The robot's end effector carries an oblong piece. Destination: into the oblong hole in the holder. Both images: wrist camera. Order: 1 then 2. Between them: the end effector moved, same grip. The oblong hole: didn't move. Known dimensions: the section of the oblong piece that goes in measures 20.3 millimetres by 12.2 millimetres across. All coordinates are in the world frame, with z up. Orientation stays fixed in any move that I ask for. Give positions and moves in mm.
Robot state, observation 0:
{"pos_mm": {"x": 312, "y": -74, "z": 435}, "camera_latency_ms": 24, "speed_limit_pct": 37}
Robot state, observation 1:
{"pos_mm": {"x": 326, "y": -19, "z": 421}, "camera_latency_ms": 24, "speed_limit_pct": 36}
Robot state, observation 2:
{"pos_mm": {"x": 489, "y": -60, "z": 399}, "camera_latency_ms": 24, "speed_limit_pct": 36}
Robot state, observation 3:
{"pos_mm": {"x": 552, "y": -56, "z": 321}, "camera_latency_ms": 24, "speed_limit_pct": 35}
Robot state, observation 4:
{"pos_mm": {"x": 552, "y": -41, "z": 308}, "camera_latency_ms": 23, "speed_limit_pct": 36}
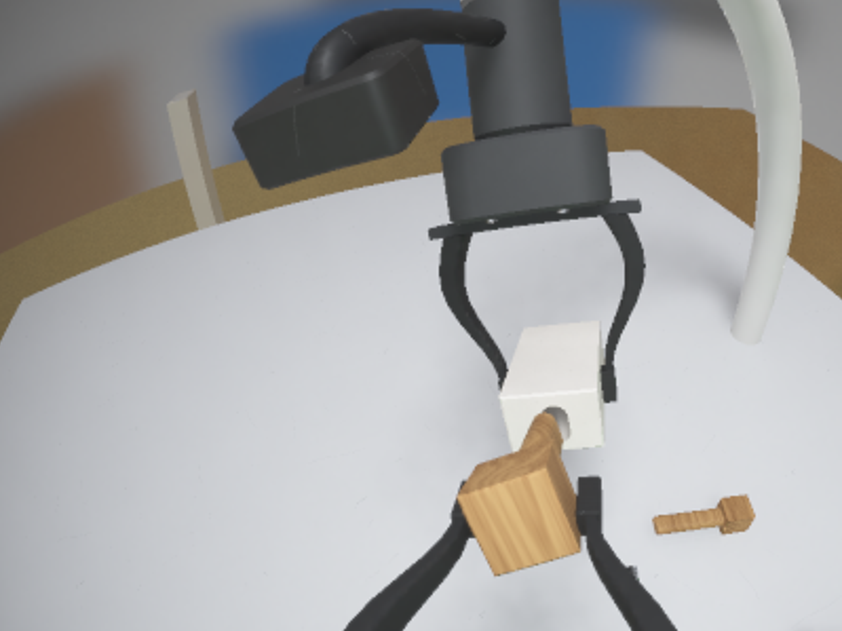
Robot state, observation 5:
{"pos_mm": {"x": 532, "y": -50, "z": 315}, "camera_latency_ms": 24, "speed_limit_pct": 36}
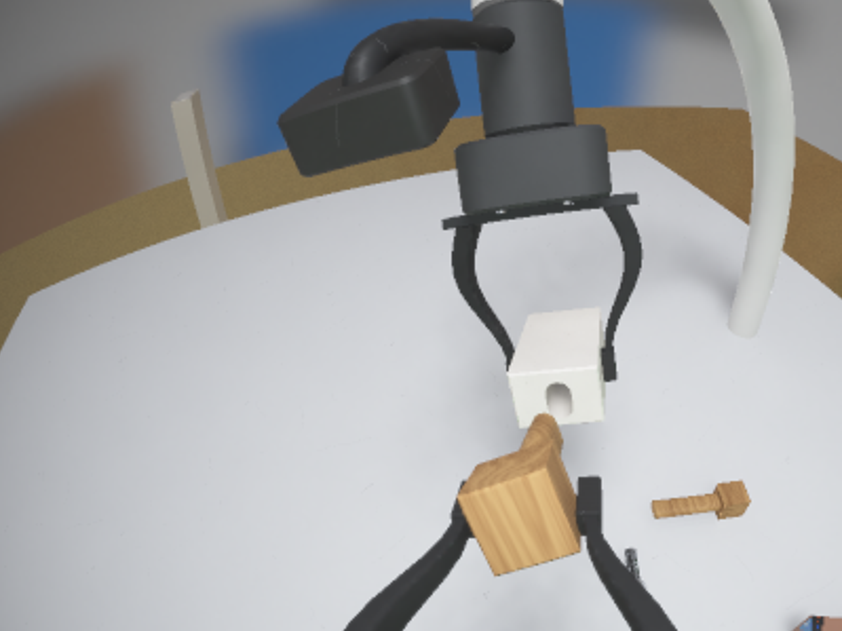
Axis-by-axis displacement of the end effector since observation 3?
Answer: {"x": -20, "y": 6, "z": -6}
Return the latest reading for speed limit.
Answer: 36%
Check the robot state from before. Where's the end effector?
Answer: {"x": 532, "y": -50, "z": 315}
